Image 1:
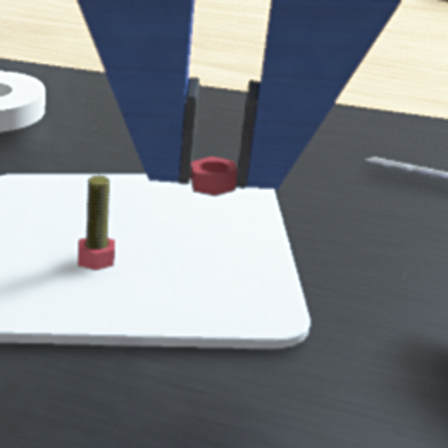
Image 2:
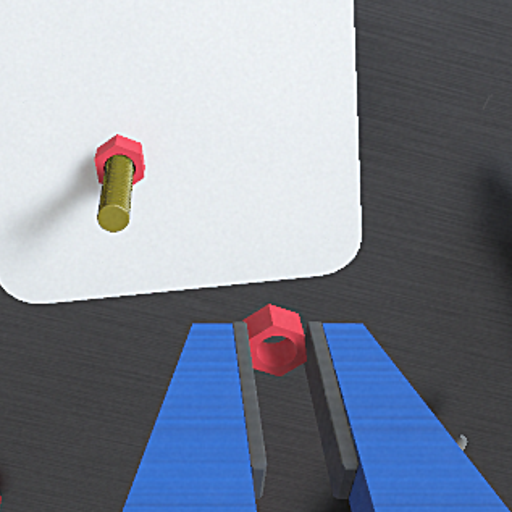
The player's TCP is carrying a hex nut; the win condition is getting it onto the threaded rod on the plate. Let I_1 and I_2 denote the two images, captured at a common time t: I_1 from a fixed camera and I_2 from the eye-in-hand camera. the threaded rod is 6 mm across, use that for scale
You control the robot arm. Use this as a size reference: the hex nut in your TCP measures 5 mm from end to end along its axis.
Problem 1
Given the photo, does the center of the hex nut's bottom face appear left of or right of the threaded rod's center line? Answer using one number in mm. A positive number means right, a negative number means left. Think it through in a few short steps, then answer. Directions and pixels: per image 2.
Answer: Leading end at (272, 328), threaded rod at (113, 219)
Gap along the axis ≈ 7.4 mm
Pushed straight on, it lands at (265, 298)
Its miss has a component of 146.7 px right
Scale that way ≈ 5.48 px/mm
Offset = 146.7 / 5.48 = 26.8 mm
=> 26.8

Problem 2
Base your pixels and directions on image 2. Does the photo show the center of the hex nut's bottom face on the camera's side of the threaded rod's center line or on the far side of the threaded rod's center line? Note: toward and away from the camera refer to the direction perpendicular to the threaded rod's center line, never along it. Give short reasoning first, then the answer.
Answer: Image 2: leading end at (272, 328), threaded rod at (113, 219)
Image 1: leading end at (212, 187), threaded rod at (98, 179)
Let g be the gap along the axis, d the offset away from image 2's camera, and s the offset to the right in image 2
s ≈ 26.8 mm
In image 2 it looks 15.0 mm out along the axis: 0.57 g + 0.81 d - 0.17 s = 15.0
In image 1 it looks -1.5 mm out along the axis: 0.91 g - 0.41 d - 0.02 s = -1.5
Solving: g = 7.5 mm, d = 18.9 mm
=> Far side
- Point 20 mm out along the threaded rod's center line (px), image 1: (101, 102)
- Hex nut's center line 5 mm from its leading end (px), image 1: (214, 167)
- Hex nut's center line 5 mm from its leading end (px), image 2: (276, 350)
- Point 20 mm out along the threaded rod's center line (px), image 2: (102, 298)
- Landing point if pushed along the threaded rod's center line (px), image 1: (209, 217)

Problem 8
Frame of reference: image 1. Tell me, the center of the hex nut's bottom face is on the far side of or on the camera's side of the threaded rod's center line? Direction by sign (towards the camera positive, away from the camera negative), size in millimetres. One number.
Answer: 19.0
